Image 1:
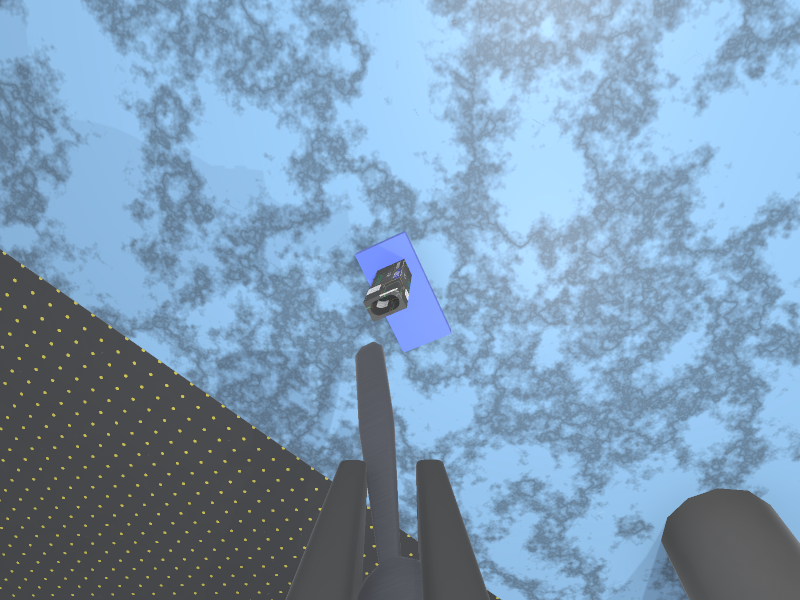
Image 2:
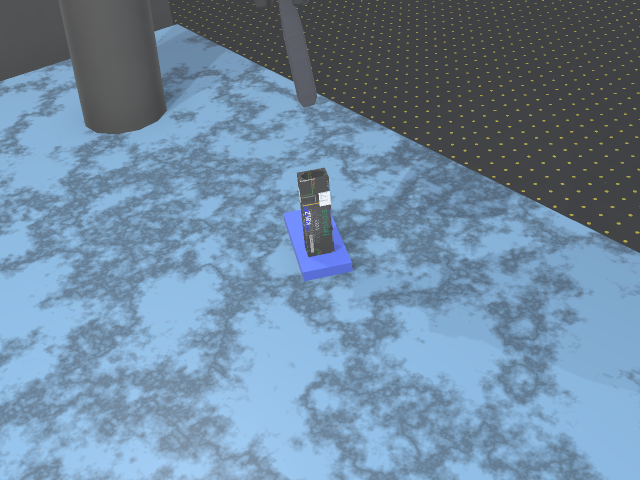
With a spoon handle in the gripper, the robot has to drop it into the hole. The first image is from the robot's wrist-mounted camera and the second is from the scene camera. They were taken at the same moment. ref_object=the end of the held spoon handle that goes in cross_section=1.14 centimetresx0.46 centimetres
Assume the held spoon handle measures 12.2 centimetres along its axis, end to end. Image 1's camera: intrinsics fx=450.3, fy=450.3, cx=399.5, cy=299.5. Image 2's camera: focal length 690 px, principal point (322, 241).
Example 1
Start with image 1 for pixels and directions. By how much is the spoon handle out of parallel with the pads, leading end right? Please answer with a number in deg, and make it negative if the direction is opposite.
-7
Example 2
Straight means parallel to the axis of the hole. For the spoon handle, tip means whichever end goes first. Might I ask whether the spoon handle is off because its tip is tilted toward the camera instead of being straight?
Yes
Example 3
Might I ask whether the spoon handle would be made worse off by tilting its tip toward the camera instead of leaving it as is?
Yes
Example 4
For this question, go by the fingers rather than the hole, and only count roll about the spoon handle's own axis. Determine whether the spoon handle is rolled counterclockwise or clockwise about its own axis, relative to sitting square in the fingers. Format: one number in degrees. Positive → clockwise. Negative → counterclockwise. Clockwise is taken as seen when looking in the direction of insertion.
-26
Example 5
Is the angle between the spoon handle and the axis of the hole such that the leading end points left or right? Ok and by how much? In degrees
left, 13°
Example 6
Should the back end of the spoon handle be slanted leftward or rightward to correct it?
It should be slanted leftward.
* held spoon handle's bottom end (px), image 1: (368, 347)
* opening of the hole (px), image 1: (385, 305)
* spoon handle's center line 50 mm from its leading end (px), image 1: (379, 451)
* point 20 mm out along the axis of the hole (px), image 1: (380, 320)
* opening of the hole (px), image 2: (312, 174)
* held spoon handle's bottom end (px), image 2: (309, 105)
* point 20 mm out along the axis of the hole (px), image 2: (309, 146)
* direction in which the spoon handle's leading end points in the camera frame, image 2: [0.20, 0.89, 0.40]
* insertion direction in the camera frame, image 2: [0.07, 0.79, 0.61]
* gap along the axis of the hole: 46.2 mm
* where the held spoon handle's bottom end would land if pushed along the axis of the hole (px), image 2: (315, 174)
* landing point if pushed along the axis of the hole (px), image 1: (381, 306)
